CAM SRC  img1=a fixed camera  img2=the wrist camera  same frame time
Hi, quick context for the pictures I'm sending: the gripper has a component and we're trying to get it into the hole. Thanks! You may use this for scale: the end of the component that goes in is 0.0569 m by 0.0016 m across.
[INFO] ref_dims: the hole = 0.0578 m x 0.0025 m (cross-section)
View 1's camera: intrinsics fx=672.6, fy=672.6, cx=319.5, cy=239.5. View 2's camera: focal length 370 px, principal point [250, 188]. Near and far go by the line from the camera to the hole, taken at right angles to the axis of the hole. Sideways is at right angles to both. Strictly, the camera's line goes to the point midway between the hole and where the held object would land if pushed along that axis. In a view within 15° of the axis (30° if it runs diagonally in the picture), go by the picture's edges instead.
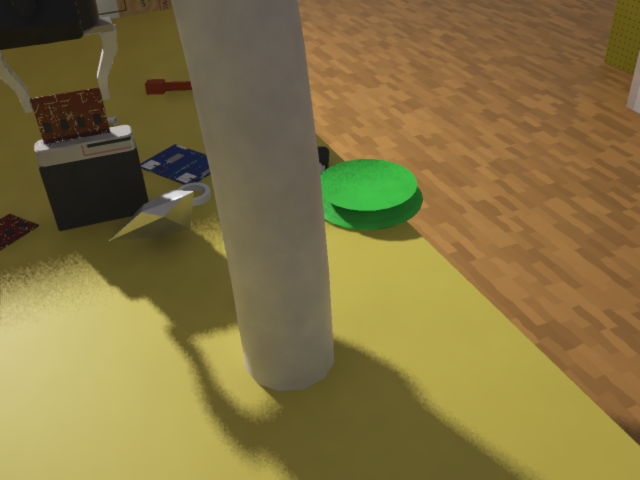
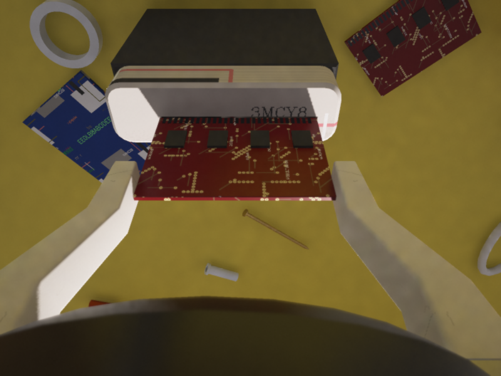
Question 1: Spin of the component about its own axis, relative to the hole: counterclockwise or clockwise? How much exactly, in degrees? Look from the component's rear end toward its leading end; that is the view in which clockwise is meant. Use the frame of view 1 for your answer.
0°
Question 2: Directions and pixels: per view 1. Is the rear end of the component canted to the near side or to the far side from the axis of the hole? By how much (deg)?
0°
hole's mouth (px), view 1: [77, 137]
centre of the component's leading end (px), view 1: [77, 137]
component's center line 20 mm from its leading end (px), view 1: [71, 116]
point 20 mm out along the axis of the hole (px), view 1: [71, 116]
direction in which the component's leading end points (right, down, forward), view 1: [0.04, 0.81, 0.58]
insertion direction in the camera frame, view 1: [0.04, 0.81, 0.58]
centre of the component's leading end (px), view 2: [238, 119]
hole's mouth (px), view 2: [238, 119]
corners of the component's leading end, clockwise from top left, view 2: [162, 117], [314, 117], [313, 121], [163, 121]
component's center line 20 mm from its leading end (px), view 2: [236, 152]
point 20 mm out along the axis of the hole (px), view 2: [236, 152]
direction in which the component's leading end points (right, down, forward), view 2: [0.00, -0.67, 0.74]
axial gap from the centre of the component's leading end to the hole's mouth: 0.2 mm
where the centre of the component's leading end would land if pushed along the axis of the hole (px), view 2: [238, 119]
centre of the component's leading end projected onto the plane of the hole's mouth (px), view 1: [77, 137]
